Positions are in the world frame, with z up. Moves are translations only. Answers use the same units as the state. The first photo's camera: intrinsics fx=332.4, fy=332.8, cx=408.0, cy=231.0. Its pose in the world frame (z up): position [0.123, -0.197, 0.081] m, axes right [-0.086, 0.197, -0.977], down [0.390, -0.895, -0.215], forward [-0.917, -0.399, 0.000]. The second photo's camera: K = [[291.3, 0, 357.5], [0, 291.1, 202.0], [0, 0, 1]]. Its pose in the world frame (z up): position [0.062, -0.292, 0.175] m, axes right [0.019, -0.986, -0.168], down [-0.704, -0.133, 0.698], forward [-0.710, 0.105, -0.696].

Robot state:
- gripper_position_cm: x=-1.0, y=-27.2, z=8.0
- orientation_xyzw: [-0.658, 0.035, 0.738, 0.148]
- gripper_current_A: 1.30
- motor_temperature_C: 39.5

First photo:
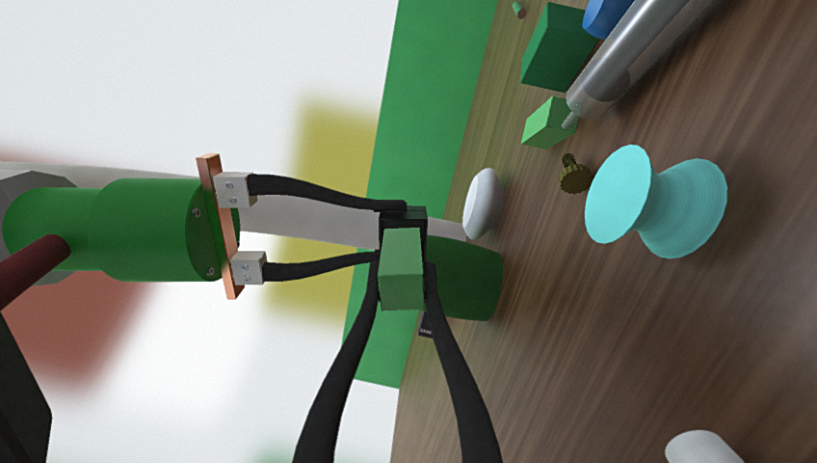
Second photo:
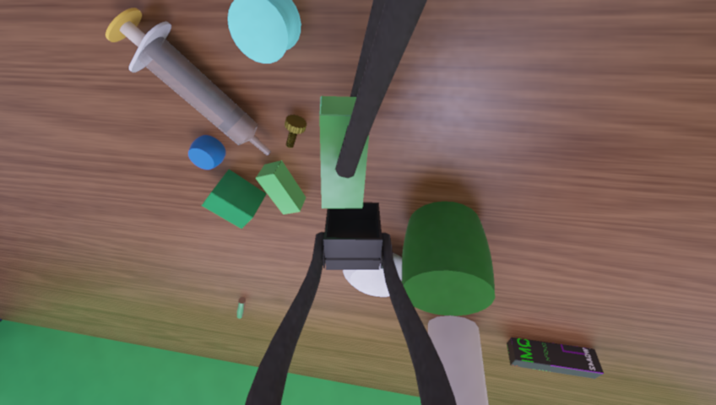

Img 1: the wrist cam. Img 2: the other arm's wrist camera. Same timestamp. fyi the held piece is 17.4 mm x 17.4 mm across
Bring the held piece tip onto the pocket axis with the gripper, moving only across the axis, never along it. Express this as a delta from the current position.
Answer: x=0.0, y=-0.5, z=-0.1
